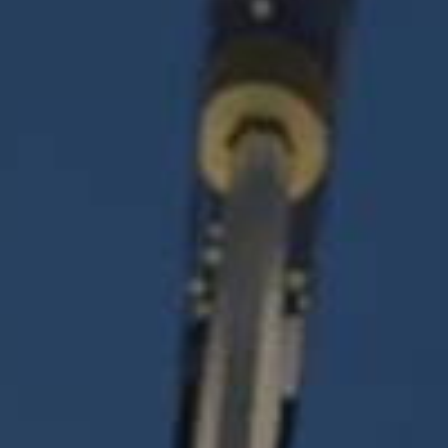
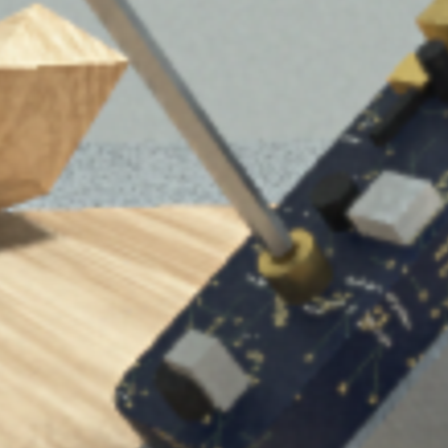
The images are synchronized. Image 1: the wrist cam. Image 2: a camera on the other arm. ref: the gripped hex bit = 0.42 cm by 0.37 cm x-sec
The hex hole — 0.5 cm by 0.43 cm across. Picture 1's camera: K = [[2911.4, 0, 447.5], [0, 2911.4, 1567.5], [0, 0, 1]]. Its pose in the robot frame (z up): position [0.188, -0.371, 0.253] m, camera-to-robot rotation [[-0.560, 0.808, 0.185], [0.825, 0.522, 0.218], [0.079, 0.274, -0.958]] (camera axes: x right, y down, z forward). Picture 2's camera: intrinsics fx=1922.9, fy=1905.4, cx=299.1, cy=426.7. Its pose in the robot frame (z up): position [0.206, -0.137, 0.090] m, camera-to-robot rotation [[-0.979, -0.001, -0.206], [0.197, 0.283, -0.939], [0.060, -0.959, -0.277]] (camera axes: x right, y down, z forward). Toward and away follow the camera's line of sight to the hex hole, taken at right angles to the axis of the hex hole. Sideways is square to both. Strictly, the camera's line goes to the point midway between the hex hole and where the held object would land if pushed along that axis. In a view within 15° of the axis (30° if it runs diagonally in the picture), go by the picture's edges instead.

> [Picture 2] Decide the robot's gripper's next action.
It's lined up and straight, so push it straight in.
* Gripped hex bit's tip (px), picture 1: (262,158)
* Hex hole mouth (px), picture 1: (260,146)
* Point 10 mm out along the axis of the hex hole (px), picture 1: (250,235)
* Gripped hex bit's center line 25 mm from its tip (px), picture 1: (238,393)
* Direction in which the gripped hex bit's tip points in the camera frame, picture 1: [0.02, -0.84, 0.54]
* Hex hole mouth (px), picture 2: (285,253)
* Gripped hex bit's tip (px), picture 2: (281,248)
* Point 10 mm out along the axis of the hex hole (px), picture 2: (248,201)
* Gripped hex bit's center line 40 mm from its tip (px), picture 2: (123,25)
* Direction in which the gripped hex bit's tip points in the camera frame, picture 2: [0.48, 0.63, 0.61]
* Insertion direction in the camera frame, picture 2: [0.48, 0.63, 0.61]
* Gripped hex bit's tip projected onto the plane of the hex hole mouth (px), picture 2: (285,254)
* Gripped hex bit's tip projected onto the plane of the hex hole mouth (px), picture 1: (263,148)

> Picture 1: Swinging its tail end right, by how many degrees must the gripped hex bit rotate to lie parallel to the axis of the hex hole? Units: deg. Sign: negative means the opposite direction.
0
